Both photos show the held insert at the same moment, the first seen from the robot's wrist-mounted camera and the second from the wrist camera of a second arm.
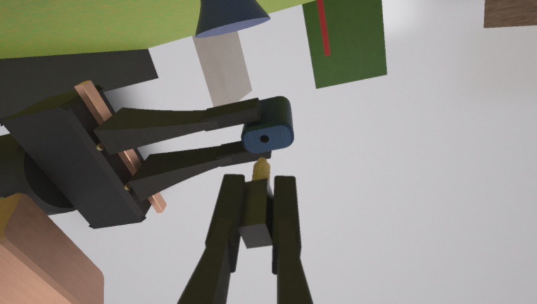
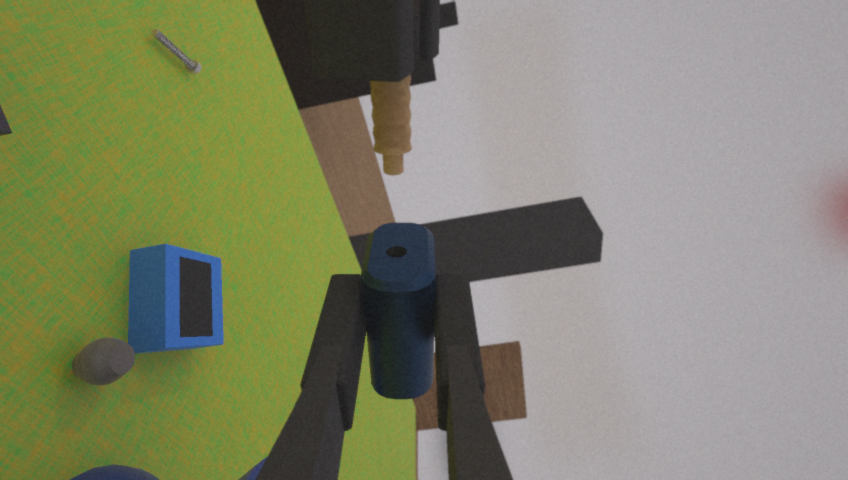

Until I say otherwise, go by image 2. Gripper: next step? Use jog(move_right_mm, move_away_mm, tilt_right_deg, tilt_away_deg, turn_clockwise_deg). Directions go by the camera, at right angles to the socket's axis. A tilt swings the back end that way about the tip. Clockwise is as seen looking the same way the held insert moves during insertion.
jog(0.0, 0.0, 0, 0, 0)
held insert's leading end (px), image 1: (262, 161)
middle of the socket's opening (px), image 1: (264, 138)
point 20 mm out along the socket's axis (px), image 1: (262, 157)
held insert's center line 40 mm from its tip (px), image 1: (257, 218)
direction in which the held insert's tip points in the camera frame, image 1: [0.04, -0.54, 0.84]
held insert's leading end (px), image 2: (393, 171)
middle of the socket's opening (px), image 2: (396, 251)
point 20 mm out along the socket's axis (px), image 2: (394, 182)
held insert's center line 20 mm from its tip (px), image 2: (390, 83)
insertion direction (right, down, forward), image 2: [0.00, 0.85, 0.53]
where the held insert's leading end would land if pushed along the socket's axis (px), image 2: (396, 251)
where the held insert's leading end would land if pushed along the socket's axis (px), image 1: (264, 138)
